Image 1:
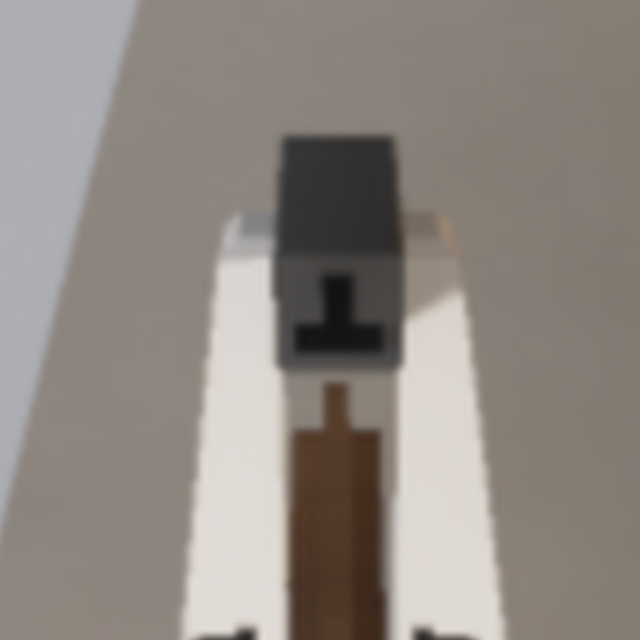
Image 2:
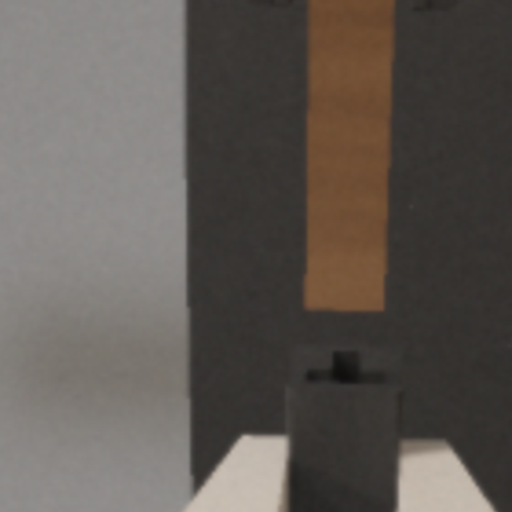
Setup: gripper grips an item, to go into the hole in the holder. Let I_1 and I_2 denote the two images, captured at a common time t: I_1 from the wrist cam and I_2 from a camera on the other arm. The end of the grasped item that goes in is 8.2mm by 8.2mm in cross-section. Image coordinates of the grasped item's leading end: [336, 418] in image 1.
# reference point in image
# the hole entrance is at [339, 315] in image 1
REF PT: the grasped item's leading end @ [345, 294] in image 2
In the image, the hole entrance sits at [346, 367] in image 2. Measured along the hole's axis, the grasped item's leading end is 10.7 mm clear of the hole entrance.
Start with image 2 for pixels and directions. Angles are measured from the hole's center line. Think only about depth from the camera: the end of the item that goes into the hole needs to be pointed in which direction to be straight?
Toward the camera

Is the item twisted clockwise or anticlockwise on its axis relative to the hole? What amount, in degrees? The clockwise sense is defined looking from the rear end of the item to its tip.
clockwise, 1°

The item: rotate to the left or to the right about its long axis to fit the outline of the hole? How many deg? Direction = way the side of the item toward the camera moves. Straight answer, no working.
right, 1°

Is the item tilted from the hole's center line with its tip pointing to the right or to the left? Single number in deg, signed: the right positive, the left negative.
0

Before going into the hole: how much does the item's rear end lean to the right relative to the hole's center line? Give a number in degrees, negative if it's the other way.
0

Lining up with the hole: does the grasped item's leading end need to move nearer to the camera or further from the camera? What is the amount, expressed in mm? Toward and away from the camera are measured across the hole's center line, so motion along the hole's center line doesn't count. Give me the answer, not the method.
further, 5 mm

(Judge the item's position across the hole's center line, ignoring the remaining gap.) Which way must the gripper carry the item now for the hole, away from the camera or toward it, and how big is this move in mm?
Away from the camera, 5 mm.
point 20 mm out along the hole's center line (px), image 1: [339, 431]
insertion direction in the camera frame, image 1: [0.00, -0.47, 0.88]
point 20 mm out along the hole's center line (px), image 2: [350, 199]
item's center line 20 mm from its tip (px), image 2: [349, 117]
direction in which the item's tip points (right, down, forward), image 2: [-0.02, 0.86, 0.50]
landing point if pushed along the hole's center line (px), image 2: [343, 384]
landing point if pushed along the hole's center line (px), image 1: [336, 358]
